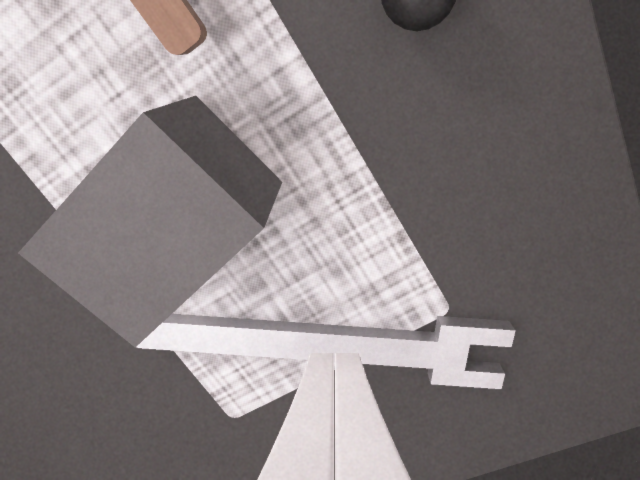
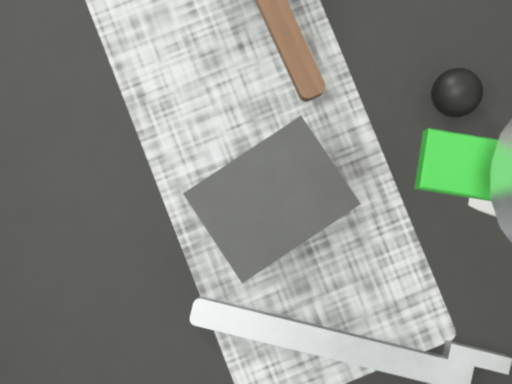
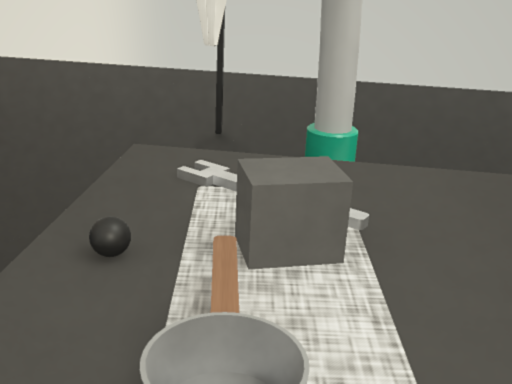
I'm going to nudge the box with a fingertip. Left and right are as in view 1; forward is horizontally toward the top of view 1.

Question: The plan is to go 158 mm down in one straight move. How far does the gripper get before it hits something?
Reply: All the way
